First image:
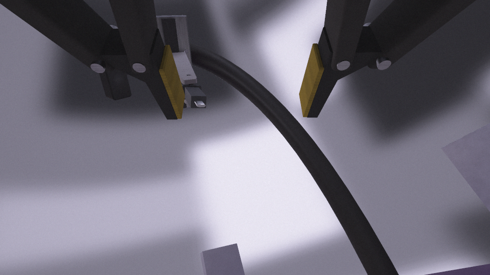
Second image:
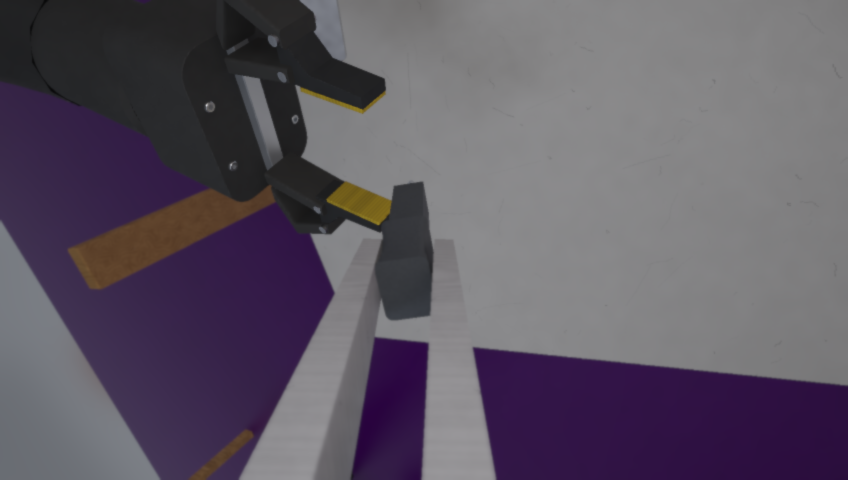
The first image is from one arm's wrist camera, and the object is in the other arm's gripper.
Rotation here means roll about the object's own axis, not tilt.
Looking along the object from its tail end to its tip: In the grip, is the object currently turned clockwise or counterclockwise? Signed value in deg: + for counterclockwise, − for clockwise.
9
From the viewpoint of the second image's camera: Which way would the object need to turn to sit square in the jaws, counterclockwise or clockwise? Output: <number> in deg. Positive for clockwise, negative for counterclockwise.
9
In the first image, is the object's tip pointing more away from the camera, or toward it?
toward
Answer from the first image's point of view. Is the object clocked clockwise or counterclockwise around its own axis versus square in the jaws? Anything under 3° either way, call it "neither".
clockwise
